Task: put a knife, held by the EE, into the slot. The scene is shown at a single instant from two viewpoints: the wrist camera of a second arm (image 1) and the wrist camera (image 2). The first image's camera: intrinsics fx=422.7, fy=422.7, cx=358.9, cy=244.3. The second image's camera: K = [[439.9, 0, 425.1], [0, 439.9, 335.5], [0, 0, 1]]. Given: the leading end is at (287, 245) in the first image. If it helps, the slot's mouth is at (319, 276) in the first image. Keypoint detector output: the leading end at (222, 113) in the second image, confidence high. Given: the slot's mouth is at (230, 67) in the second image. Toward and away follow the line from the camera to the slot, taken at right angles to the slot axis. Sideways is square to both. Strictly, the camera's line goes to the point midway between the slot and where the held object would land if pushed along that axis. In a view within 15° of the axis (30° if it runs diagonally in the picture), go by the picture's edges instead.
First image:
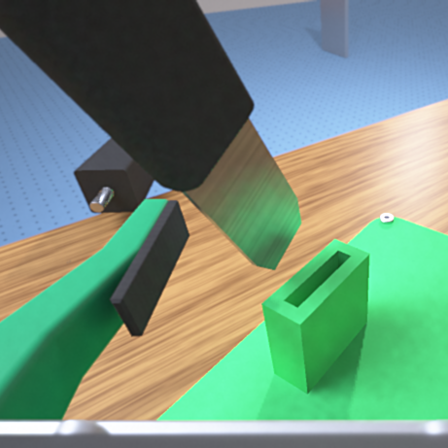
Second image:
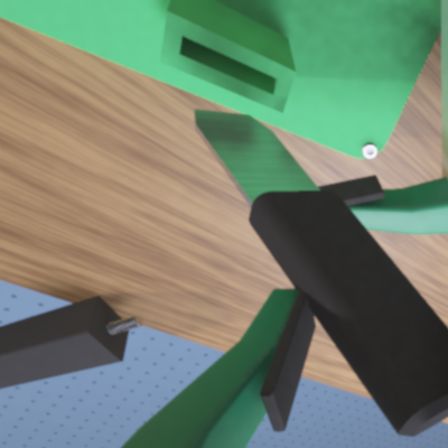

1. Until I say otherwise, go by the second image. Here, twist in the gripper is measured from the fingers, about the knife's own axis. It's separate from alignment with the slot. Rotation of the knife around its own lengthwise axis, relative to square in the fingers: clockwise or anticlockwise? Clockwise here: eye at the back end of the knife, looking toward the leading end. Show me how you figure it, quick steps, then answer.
Across its leading end, its midline runs from (193, 110) to (249, 115)
Square in the fingers, that would run from (197, 125) to (247, 101)
So it's rolled about 33° clockwise
Answer: Clockwise

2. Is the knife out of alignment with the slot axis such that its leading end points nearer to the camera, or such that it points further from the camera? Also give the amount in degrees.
Nearer, 6°

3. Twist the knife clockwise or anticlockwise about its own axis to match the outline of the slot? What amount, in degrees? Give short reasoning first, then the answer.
Across its leading end, its midline runs from (193, 110) to (249, 115)
Matched to the slot, that would run from (194, 107) to (248, 118)
So it's rolled about 5° anticlockwise
Answer: Clockwise, 5°

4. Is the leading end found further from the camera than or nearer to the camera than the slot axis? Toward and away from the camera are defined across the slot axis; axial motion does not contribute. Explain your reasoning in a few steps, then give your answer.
The second image: leading end at (222, 113), slot at (230, 67)
The first image: leading end at (287, 245), slot at (319, 276)
Let g be the gap along the axis, d the offset away from the second image's camera, and s the offset to the right in the second image
s ≈ -1.7 mm
In the second image it looks 11.4 mm out along the axis: 0.32 g + 0.95 d + 0.02 s = 11.4
In the first image it looks 8.8 mm out along the axis: 0.73 g + 0.33 d - 0.59 s = 8.8
Solving: g = 6.2 mm, d = 10.0 mm
Answer: Further

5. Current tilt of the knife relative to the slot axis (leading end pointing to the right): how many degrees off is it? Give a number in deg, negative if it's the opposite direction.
-25

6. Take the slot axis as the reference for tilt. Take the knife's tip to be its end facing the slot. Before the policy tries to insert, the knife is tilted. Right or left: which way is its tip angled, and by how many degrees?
Left, 25 degrees
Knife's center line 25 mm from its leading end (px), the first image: (244, 189)
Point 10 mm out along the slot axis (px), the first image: (317, 247)
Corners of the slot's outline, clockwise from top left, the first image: (283, 300), (338, 250), (351, 255), (297, 307)
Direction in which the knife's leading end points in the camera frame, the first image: [0.23, 0.49, 0.84]
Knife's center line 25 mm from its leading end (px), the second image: (266, 169)
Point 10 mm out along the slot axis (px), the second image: (230, 81)
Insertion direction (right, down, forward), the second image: [-0.27, -0.74, 0.62]
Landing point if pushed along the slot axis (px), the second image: (223, 103)
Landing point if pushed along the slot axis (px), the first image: (289, 263)

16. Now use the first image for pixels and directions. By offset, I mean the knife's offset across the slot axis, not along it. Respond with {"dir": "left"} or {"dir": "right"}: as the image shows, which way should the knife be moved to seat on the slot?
{"dir": "right"}

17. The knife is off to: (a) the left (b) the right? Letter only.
a
